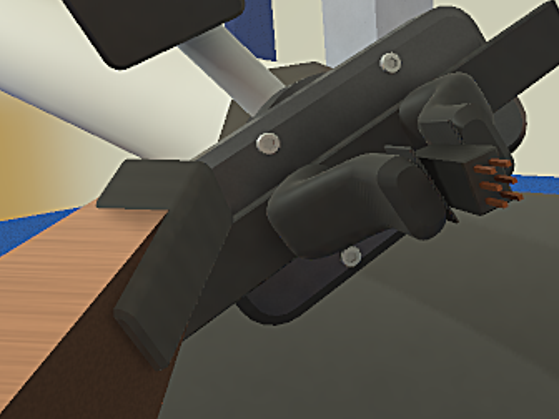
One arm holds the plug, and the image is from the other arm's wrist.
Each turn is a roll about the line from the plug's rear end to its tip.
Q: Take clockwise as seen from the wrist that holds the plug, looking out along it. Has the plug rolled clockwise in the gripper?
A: No
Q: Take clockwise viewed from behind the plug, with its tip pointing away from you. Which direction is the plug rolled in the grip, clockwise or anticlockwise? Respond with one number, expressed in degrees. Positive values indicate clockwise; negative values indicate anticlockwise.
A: -12
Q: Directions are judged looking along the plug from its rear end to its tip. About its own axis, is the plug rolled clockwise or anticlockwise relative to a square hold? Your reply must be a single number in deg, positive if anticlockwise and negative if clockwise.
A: 12
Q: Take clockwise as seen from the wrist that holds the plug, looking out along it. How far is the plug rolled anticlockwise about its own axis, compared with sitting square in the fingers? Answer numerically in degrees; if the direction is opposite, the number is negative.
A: 12
